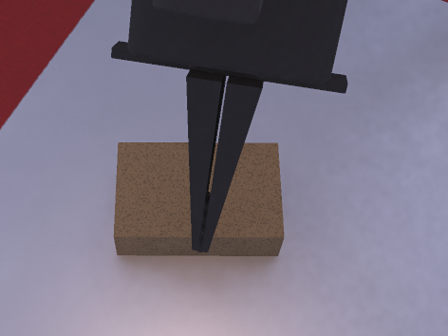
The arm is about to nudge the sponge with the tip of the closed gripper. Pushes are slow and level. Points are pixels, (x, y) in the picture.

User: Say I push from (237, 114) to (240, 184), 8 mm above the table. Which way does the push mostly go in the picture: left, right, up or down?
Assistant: down

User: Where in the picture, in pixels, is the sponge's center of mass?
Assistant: (197, 199)

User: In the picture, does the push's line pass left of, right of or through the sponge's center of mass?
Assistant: Right of it

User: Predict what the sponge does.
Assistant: It slides, and turns clockwise by about 15° (seen from above).
